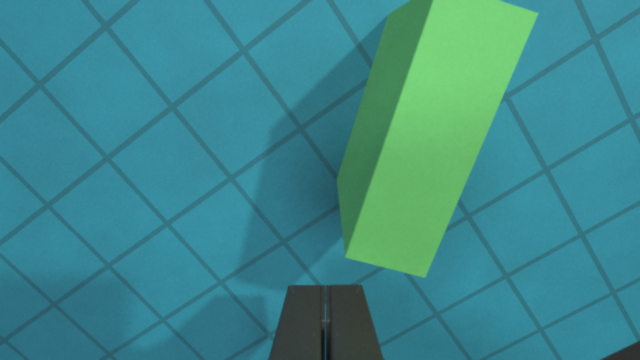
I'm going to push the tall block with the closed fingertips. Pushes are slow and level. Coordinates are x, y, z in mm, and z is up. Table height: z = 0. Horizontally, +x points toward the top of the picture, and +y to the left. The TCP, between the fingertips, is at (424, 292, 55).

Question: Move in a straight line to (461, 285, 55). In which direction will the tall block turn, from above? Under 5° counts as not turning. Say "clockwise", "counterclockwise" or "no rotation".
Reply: clockwise

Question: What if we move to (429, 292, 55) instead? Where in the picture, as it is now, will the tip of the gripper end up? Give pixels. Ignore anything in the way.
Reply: (324, 303)

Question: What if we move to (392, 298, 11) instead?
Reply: (311, 312)
